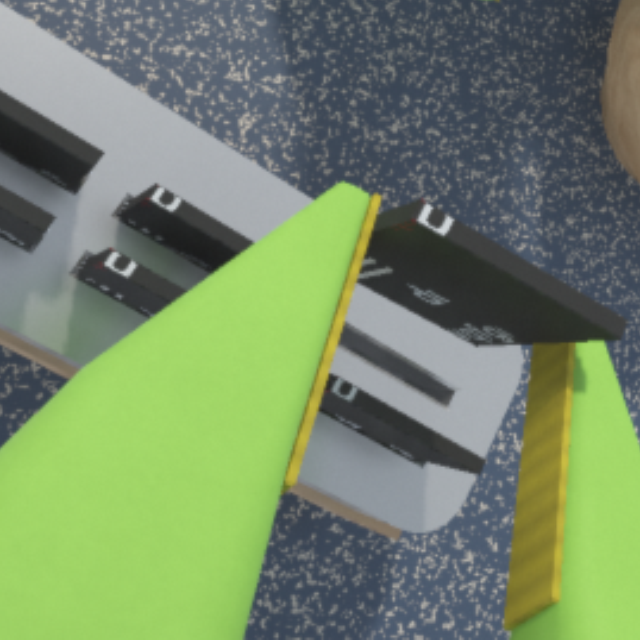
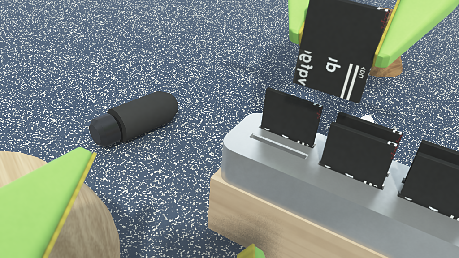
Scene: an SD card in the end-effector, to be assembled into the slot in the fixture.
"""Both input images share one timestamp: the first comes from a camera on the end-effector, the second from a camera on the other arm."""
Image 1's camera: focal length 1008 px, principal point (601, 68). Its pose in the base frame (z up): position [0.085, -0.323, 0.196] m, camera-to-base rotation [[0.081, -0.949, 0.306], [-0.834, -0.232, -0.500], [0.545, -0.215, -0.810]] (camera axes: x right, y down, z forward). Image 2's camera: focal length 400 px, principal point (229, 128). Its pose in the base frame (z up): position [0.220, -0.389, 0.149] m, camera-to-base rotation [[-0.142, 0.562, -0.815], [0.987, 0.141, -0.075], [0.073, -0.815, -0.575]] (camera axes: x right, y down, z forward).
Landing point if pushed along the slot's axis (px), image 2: (308, 160)
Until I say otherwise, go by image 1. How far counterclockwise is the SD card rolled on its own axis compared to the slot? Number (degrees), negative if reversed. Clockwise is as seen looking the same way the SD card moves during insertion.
3
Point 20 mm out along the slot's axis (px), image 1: (444, 363)
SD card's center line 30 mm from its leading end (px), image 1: (515, 274)
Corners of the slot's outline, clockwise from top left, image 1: (321, 311), (456, 391), (449, 407), (312, 328)
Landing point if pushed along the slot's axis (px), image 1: (312, 301)
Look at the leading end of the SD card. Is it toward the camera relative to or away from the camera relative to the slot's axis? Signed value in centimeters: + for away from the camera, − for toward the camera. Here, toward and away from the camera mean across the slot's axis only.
-1.16
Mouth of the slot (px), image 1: (386, 360)
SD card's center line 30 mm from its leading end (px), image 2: (347, 7)
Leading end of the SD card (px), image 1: (396, 293)
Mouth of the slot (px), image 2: (278, 145)
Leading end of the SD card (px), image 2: (325, 91)
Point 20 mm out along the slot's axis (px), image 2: (285, 104)
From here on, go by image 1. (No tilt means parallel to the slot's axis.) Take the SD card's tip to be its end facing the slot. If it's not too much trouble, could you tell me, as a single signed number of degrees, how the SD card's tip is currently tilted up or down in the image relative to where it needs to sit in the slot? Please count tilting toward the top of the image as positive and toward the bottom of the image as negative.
-2°
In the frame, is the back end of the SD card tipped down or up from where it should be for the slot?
up
